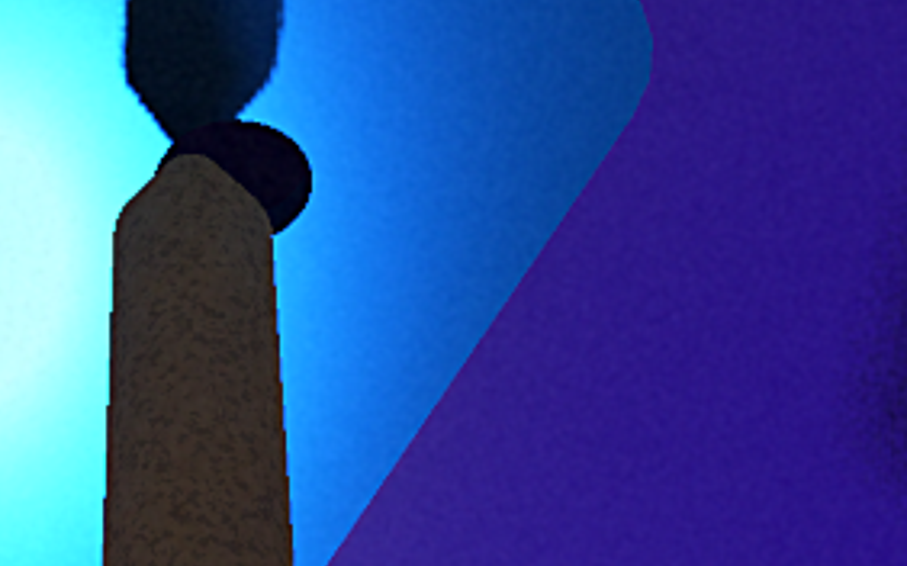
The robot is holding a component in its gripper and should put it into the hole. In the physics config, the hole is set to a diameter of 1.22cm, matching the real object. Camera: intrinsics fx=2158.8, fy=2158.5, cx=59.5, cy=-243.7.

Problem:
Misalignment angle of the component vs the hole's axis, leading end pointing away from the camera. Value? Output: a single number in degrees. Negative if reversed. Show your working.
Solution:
Leading end at [191, 178]
30 mm back along its center line: [196, 480]
If it were straight, that would be at [221, 485]
The difference has a component of 7.0 px toward the camera
At about 11.78 px/mm, that's 7.0 / 11.78 = 0.6 mm
Its rear end leans asin(0.6 / 30) = 1° that way, so its leading end points away from the camera
Answer: 1
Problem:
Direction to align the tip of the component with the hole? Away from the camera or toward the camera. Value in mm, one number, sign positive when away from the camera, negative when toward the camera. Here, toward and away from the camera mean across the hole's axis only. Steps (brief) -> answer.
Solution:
Leading end at [191, 178], hole at [232, 184]
Gap along the axis ≈ 2.9 mm
Pushed straight in, it lands at [189, 154]
Its miss has a component of 34.6 px toward the camera
Scale that way ≈ 10.49 px/mm
Offset = 34.6 / 10.49 = 3.3 mm
Answer: 3.3
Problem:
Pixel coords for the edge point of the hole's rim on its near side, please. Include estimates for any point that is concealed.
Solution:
[225, 120]
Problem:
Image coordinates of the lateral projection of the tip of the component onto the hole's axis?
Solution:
[235, 209]
